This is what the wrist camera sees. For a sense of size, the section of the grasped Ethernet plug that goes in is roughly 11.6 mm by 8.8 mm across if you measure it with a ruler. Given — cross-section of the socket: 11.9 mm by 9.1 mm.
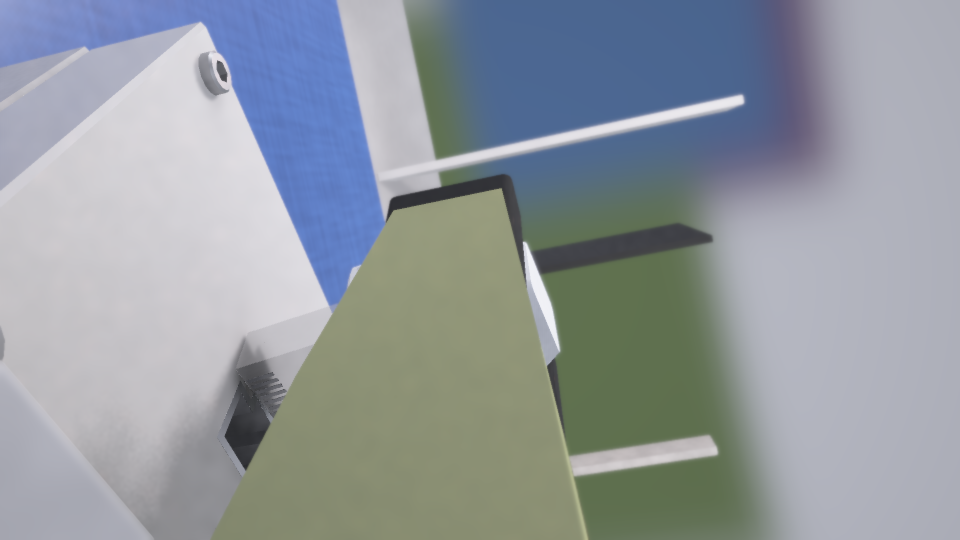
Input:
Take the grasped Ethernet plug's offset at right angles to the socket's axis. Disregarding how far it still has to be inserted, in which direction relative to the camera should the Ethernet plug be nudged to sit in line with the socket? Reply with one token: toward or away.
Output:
toward

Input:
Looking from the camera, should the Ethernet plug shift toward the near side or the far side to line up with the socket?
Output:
Near side

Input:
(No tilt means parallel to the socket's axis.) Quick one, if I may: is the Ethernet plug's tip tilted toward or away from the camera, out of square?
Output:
Away

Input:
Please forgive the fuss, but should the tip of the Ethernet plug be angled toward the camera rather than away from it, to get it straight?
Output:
Yes

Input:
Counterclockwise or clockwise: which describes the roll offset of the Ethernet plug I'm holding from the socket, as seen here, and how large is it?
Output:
Counterclockwise, 2°.

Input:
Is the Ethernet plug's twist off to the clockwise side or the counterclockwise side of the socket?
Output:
counterclockwise

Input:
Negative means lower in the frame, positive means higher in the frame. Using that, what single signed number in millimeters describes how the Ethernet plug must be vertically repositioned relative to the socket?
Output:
-7.7 mm

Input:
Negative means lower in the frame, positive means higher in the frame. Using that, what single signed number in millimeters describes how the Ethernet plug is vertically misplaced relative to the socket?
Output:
+7.7 mm

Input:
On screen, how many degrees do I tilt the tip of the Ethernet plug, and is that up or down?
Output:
6°, up

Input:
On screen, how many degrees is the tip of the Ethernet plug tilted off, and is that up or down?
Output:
6°, down

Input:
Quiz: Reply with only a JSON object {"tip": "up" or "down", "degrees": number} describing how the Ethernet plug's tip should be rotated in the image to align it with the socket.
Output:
{"tip": "up", "degrees": 6}
